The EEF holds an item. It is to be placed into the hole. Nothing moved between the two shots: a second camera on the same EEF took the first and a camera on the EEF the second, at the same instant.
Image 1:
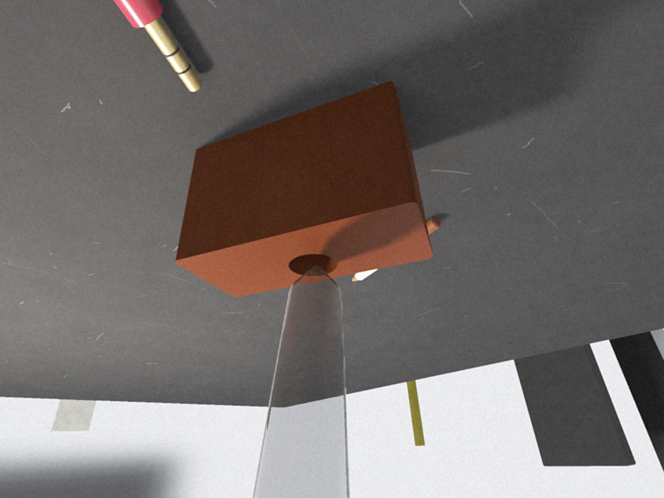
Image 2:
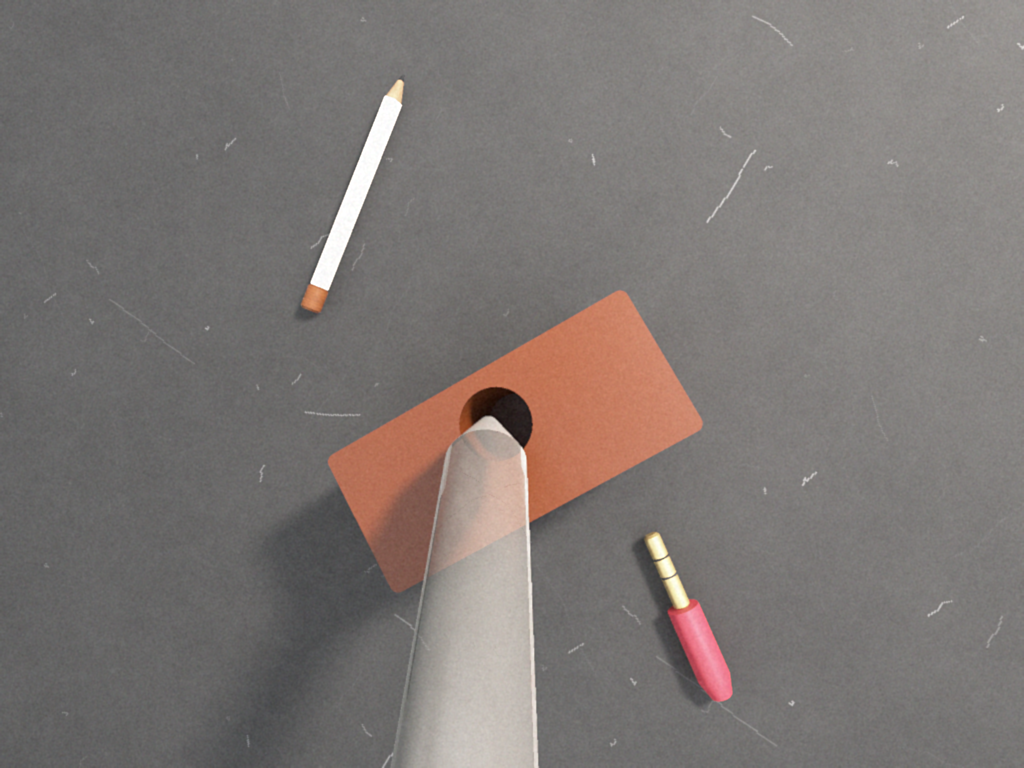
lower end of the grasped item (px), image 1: (317, 271)
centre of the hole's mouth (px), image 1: (313, 265)
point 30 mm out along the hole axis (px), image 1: (314, 328)
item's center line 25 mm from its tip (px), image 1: (314, 304)
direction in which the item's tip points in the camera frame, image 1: [0.00, -0.48, 0.88]
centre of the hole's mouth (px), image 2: (495, 423)
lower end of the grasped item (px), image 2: (488, 424)
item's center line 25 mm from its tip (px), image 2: (484, 475)
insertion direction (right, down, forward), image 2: [0.13, 0.05, 0.99]
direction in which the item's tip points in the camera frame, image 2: [0.00, -0.48, 0.88]
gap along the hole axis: 2.7 mm
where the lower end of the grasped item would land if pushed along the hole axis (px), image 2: (490, 423)
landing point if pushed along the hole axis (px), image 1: (316, 265)

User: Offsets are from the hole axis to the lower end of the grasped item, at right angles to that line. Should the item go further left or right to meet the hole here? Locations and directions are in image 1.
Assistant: left

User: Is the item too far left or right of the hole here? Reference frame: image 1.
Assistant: right

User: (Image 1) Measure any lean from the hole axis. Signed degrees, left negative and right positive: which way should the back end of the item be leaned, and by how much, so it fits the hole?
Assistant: +3°

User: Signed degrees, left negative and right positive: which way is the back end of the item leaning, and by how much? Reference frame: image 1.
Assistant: -3°

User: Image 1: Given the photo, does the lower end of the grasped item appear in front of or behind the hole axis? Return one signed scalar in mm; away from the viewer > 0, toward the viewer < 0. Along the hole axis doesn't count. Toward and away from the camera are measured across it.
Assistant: 0.2

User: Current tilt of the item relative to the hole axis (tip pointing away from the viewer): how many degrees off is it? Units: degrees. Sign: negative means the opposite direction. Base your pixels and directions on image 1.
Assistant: 32

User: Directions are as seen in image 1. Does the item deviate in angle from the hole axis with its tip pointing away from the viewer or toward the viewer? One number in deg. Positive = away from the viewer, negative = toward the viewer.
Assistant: 32

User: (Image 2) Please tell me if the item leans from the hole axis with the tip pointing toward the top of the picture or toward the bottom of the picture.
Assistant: up

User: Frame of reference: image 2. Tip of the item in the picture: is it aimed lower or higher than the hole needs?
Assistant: higher

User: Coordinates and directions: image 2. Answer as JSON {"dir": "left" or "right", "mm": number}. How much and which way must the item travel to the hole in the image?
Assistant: {"dir": "right", "mm": 1.8}

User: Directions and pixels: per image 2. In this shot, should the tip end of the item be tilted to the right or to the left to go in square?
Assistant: It should be tilted to the right.

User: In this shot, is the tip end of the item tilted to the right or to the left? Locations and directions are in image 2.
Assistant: It's tilted to the left.
